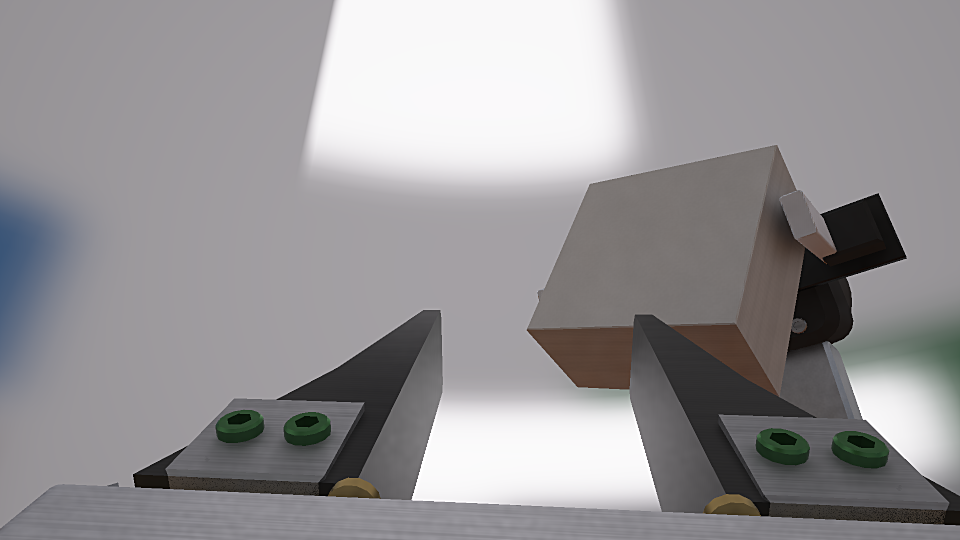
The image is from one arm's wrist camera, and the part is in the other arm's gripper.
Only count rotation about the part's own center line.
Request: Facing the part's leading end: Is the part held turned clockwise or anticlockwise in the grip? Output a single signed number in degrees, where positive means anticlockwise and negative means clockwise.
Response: -18

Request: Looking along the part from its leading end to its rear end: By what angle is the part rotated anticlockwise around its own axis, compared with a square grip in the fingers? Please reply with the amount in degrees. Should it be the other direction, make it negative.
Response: -18
